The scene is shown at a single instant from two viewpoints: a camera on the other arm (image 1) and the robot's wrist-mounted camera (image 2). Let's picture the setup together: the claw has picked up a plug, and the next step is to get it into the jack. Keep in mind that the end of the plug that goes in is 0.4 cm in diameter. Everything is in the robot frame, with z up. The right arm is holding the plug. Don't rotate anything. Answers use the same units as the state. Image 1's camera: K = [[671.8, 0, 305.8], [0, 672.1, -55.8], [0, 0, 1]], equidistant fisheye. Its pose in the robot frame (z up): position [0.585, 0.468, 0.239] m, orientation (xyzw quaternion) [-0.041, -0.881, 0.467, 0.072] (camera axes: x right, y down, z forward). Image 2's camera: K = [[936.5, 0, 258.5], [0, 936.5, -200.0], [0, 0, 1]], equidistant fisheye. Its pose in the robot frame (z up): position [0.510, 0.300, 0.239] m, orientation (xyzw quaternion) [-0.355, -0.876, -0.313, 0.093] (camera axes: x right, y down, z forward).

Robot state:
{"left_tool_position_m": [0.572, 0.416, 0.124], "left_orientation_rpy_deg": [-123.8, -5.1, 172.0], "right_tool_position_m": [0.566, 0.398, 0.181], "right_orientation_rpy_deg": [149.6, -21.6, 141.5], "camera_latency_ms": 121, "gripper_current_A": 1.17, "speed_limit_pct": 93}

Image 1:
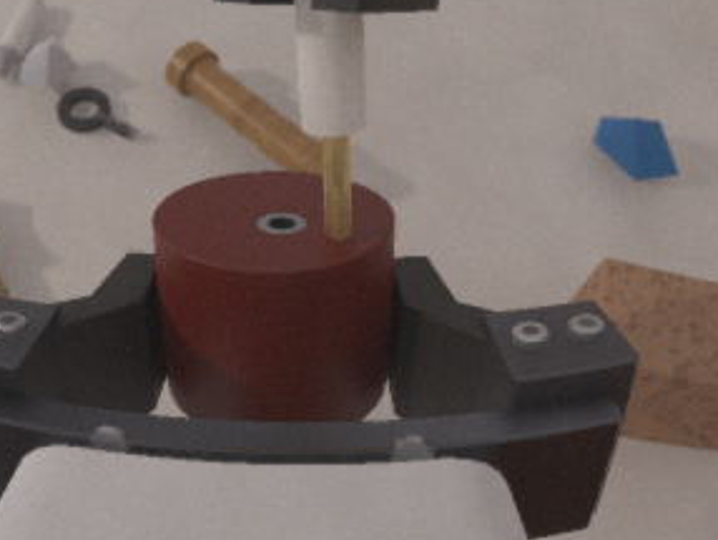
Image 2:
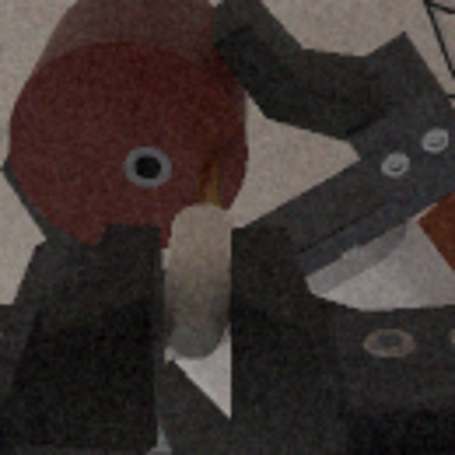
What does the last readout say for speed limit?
93%
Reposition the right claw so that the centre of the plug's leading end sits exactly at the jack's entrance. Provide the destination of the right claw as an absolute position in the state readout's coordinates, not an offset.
[0.574, 0.393, 0.177]
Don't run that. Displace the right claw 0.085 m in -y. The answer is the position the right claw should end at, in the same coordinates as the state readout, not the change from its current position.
[0.566, 0.313, 0.181]
